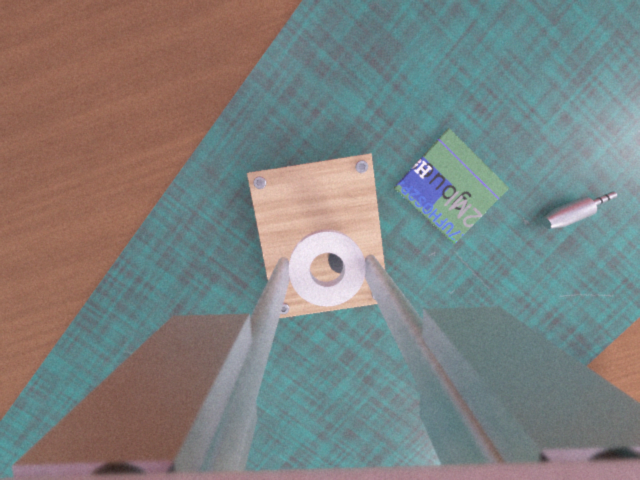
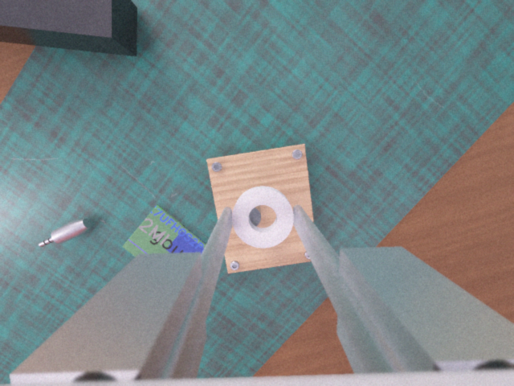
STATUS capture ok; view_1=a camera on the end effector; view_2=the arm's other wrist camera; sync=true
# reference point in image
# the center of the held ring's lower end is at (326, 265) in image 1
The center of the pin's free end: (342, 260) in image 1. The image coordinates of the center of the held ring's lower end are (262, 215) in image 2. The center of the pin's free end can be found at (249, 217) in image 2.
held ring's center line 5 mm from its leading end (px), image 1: (327, 268)
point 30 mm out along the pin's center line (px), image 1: (349, 283)
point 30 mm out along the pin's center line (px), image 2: (248, 237)
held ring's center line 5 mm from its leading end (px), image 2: (262, 217)
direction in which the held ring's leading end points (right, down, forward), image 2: [0.03, -0.19, 0.98]
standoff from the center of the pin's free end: 2 mm
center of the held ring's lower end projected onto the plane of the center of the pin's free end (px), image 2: (262, 214)
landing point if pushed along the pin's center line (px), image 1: (326, 264)
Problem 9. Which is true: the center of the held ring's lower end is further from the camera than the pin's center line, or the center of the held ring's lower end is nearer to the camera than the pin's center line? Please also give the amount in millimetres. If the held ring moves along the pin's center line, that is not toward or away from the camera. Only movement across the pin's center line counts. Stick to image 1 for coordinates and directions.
0 mm
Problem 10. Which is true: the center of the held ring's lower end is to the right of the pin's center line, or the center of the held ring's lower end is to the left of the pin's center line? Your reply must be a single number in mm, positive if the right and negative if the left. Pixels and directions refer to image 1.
-7
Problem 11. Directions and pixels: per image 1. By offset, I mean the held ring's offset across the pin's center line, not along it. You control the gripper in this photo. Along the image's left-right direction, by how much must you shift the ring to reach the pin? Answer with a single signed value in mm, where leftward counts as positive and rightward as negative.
-7 mm
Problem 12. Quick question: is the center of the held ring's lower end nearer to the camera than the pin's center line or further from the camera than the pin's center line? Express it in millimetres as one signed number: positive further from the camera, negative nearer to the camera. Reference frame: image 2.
-2
